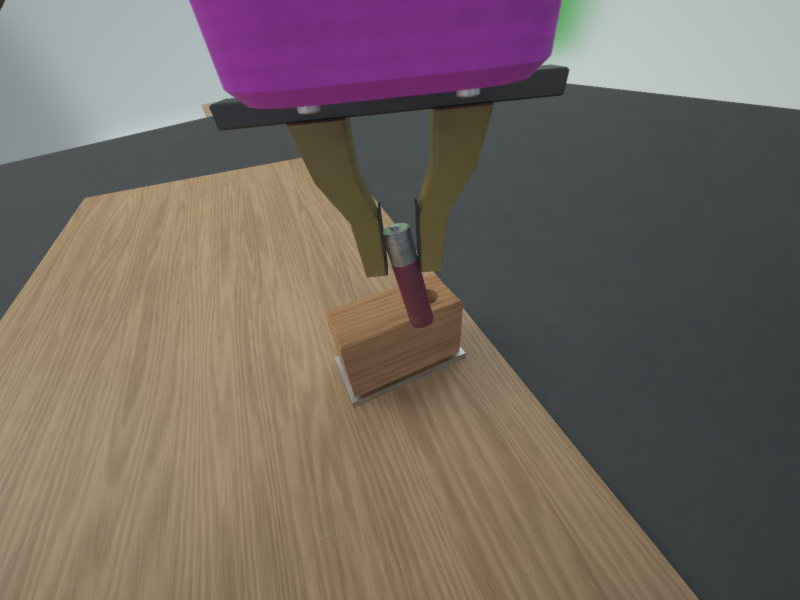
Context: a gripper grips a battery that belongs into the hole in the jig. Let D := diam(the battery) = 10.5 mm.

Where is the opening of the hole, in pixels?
[426, 296]
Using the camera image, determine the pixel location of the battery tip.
[422, 320]
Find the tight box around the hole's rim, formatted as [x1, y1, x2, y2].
[415, 289, 438, 303]
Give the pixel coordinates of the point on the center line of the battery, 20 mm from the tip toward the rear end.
[411, 283]
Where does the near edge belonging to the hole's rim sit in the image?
[426, 304]
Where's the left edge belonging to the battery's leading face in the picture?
[411, 322]
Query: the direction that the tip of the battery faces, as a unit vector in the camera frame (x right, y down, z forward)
[0.26, 0.79, 0.56]
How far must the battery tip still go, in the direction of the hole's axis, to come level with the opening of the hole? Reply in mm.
11.7 mm
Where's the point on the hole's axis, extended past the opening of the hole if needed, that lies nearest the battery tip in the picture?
[426, 278]
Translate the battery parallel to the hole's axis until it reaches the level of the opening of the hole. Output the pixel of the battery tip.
[422, 338]
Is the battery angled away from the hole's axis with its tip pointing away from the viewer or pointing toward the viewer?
toward
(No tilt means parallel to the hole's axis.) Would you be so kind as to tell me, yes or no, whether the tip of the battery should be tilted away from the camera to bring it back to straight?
Yes
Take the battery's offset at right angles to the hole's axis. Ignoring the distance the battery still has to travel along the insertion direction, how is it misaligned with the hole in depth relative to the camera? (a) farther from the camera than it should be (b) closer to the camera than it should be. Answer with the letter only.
b
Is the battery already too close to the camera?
Yes
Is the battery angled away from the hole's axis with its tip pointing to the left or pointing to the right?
right
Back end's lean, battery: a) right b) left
b
